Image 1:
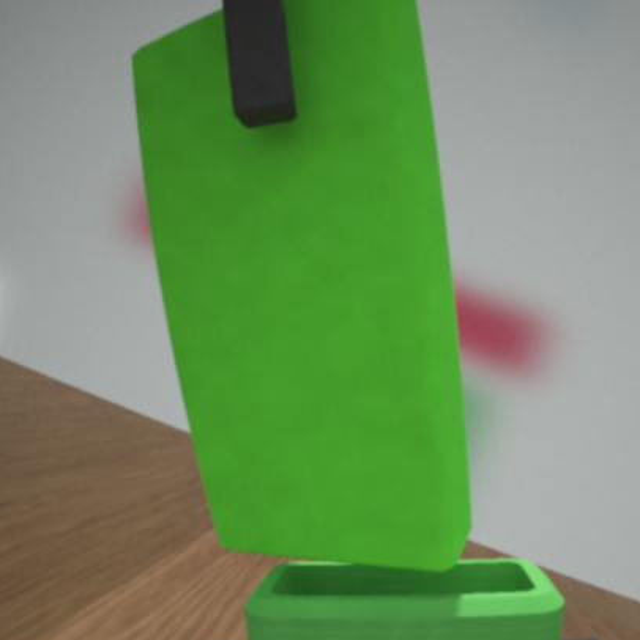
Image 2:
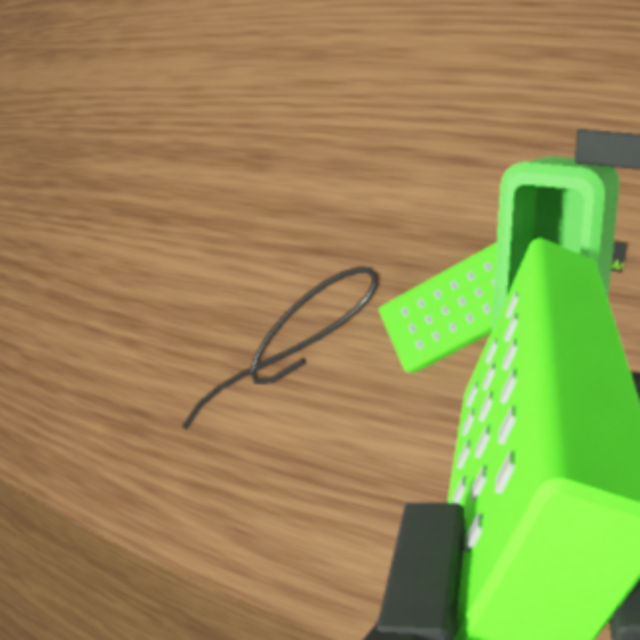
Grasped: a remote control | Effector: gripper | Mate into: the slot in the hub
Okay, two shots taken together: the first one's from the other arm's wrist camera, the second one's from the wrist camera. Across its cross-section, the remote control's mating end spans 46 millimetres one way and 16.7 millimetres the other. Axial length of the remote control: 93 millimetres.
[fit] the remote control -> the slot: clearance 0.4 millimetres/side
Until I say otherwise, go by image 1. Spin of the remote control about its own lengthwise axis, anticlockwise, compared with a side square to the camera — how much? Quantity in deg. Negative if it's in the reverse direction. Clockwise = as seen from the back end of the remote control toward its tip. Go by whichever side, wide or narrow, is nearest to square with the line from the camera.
-29.0

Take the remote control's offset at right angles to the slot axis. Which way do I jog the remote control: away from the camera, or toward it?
toward

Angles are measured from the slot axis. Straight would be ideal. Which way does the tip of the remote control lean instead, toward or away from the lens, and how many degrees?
Away from the lens, 13.9°

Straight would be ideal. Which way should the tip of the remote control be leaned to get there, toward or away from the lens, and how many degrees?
Toward the lens, 13.9°

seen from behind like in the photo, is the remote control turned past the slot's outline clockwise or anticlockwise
clockwise

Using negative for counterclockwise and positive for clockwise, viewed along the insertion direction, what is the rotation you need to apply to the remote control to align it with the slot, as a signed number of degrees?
-19.4°

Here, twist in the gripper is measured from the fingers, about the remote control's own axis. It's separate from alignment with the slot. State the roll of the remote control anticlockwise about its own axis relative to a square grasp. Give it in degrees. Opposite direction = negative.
-23.8

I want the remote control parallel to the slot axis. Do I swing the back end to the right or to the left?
Right
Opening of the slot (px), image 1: (403, 578)
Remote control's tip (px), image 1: (341, 540)
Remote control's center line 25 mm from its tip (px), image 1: (319, 410)
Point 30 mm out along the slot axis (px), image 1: (400, 414)
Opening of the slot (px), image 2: (541, 281)
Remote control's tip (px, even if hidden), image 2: (528, 332)
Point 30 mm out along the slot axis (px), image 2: (510, 313)
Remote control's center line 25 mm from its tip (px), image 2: (529, 381)
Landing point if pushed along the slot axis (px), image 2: (535, 324)
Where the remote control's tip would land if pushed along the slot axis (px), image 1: (343, 577)
